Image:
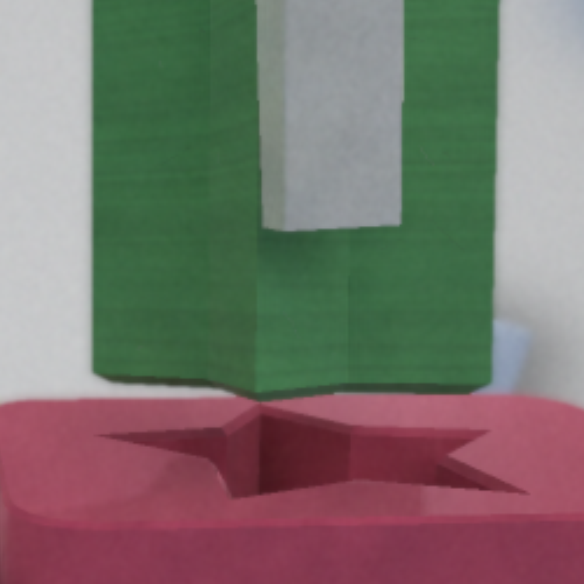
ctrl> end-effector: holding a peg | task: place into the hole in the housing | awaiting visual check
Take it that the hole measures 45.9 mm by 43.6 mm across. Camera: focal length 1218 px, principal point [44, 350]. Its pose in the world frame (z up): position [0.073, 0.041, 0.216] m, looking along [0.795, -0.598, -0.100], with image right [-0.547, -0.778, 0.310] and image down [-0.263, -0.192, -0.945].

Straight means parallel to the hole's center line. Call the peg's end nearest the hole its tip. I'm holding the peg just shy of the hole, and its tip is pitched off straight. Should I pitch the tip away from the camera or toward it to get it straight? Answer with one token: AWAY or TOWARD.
AWAY

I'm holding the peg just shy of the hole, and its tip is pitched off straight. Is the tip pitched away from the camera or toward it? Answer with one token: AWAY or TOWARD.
TOWARD

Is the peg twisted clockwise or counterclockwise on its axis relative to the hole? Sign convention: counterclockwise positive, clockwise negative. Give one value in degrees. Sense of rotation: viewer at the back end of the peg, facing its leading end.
+11

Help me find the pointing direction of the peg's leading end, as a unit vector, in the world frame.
[-0.21, -0.23, -0.95]

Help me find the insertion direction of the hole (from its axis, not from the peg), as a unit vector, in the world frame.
[-0.14, -0.27, -0.95]

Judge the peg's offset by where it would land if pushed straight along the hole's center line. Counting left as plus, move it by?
-3.1 mm

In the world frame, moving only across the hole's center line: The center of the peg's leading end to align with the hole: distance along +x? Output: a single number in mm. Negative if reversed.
+1.2

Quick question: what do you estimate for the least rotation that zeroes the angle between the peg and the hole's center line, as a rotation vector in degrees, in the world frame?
[-2, -4, 2]

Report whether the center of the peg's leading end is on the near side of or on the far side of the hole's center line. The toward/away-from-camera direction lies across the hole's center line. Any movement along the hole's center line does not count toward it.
near side

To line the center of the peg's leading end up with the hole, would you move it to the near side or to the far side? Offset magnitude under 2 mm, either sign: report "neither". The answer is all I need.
far side

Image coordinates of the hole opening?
[316, 447]

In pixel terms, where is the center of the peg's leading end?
[290, 384]

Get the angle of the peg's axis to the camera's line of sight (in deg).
85°

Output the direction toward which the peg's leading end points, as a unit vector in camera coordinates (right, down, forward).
[0.00, 1.00, 0.07]

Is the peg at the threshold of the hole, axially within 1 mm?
no

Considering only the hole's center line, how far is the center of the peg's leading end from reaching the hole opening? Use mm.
8.2 mm

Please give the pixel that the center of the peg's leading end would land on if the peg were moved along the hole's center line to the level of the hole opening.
[287, 456]

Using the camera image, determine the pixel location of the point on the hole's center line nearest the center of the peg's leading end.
[319, 377]

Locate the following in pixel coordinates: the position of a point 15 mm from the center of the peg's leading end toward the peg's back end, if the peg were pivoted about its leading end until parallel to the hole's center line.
[295, 248]
